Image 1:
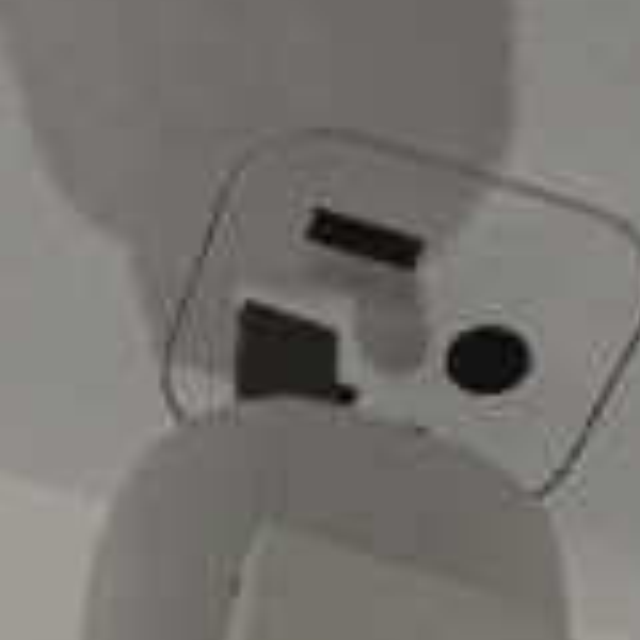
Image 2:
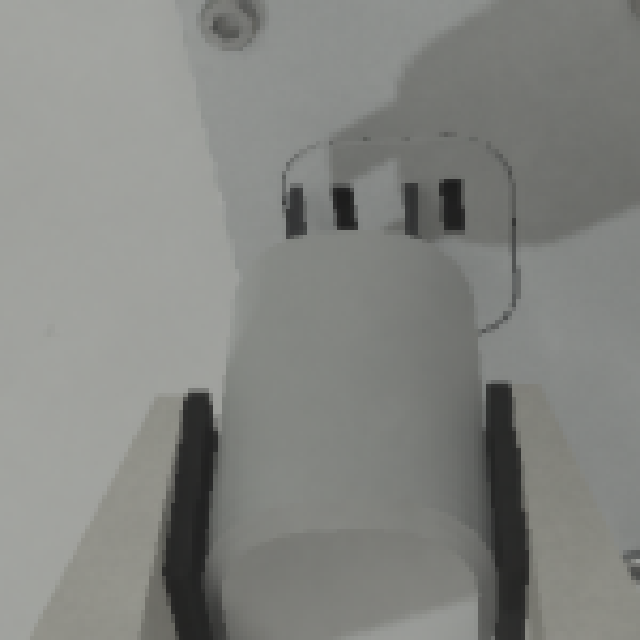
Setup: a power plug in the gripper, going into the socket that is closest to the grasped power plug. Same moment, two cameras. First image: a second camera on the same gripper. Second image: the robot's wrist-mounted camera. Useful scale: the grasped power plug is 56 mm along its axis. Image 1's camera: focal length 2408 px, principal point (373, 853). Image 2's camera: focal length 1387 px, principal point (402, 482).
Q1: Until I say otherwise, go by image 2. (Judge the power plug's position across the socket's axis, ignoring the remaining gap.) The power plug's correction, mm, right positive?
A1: 5.4 mm
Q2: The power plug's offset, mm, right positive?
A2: -5.4 mm
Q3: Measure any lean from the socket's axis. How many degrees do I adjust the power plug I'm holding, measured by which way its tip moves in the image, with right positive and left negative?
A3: 4°
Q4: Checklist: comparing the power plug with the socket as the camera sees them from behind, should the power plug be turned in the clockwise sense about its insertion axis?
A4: No
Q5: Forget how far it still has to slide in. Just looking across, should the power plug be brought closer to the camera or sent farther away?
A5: farther away
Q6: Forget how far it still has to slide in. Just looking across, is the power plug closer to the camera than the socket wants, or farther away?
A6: closer
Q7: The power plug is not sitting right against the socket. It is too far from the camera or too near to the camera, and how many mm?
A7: Too near to the camera, by 3.2 mm.
